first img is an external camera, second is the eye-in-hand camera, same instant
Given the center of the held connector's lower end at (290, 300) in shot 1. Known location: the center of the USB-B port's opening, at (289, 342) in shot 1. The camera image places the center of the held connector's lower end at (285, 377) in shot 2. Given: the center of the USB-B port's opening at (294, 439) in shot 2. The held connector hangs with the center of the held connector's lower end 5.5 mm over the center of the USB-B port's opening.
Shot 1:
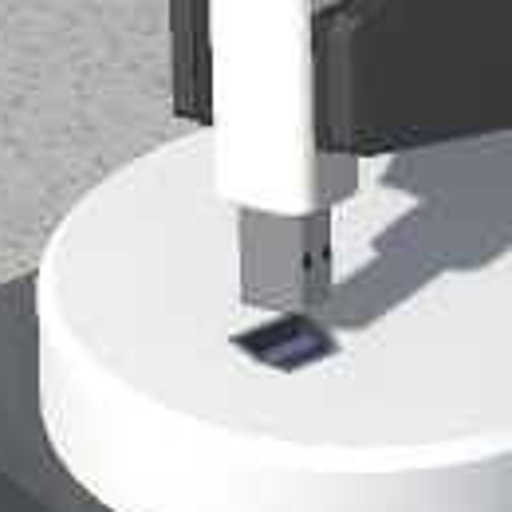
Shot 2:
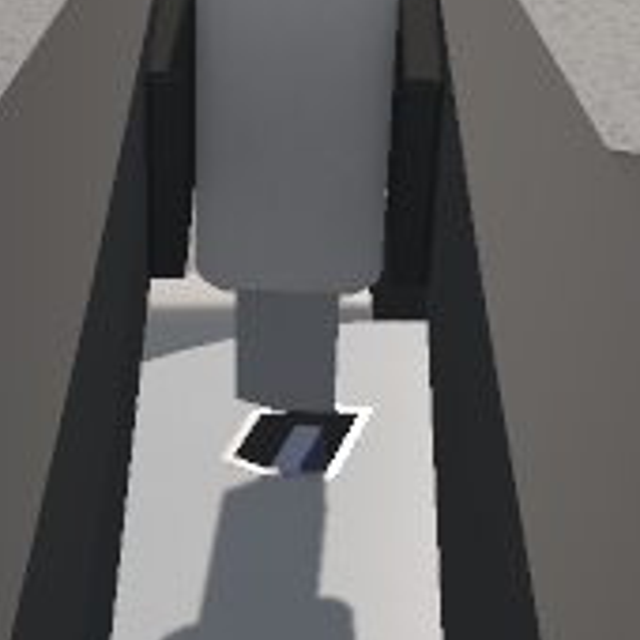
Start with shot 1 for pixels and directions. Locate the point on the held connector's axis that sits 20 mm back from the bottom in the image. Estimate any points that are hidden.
(285, 124)
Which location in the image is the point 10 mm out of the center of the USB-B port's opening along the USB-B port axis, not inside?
(289, 266)
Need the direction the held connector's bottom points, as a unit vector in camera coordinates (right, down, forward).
[0.00, 0.95, 0.33]
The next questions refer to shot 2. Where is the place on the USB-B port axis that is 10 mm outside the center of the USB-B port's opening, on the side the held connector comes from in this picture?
(277, 323)
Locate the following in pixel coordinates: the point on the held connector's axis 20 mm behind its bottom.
(292, 153)
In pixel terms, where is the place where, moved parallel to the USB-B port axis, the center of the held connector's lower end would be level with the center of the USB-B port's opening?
(294, 440)
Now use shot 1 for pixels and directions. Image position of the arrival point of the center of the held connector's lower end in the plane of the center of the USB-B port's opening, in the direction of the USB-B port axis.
(290, 342)
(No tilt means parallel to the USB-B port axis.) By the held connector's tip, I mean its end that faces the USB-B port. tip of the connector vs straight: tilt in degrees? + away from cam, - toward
-13°
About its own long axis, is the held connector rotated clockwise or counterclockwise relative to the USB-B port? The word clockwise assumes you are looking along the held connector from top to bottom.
counterclockwise
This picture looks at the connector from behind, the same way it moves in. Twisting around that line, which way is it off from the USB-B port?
Counterclockwise.
